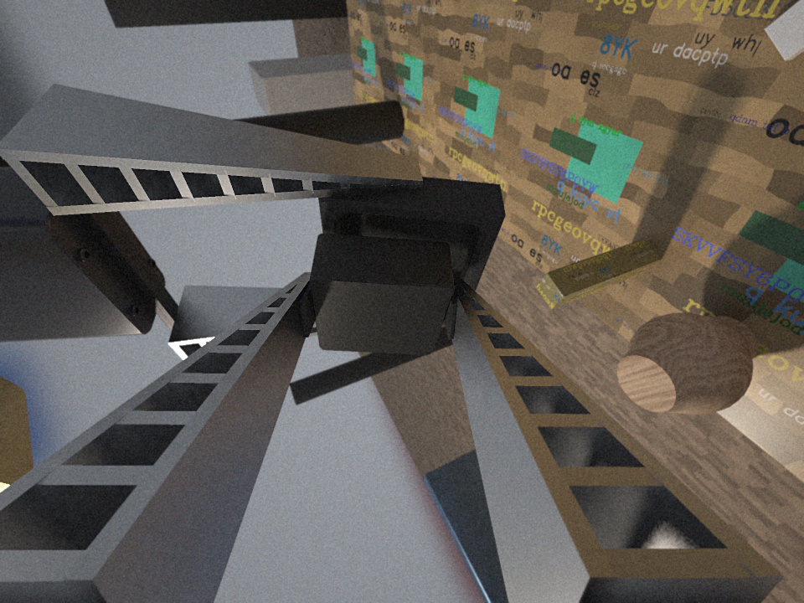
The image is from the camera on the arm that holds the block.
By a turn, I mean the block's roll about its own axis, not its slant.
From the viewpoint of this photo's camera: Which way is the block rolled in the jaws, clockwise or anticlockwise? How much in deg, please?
Clockwise, 4°

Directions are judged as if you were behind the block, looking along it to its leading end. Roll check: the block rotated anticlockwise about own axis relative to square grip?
No
